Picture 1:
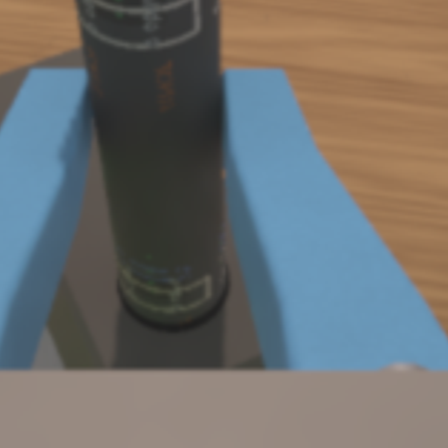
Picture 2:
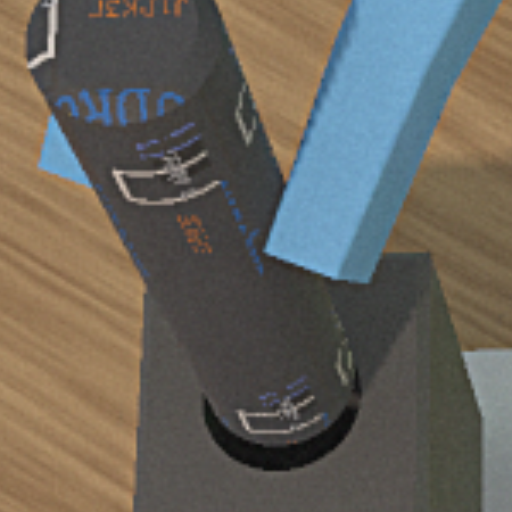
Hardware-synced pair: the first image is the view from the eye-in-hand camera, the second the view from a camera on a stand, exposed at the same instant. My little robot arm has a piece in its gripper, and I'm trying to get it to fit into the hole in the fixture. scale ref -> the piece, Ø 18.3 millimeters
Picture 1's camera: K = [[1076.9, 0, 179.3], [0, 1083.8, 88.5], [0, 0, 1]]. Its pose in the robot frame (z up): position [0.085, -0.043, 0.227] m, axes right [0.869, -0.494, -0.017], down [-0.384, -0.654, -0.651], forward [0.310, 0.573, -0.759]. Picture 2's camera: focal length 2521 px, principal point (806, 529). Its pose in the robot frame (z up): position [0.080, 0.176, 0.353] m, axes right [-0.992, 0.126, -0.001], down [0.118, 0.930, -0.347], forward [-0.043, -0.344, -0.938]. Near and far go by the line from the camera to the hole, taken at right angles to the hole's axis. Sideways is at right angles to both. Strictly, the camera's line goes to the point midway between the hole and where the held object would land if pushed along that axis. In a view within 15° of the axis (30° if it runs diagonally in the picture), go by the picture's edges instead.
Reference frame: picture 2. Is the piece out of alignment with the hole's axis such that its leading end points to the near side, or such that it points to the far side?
far side
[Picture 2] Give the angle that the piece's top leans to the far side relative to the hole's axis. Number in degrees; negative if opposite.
-2
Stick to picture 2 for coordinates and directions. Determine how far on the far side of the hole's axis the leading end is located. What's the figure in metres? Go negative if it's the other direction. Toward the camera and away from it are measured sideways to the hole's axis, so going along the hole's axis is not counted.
+0.001
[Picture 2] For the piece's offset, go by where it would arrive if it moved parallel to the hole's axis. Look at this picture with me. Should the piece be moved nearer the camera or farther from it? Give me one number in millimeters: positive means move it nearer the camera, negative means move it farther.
+1 mm
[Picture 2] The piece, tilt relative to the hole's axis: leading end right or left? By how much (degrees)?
0°
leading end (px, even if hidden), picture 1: (173, 281)
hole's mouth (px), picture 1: (173, 280)
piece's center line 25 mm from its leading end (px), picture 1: (165, 196)
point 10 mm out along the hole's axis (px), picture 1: (172, 250)
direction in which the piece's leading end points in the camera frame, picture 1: [0.04, 0.66, 0.75]
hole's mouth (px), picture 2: (281, 397)
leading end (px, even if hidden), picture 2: (283, 382)
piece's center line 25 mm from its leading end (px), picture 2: (245, 299)
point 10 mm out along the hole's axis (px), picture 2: (265, 365)
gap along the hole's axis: 0.002 m
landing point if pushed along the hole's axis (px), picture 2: (286, 389)
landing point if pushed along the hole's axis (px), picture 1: (173, 287)
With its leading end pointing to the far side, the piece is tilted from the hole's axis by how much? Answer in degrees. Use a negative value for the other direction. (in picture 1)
-1
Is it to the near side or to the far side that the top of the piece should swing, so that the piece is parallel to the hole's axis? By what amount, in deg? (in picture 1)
1° to the near side
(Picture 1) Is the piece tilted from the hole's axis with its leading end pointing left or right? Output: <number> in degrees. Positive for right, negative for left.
+1
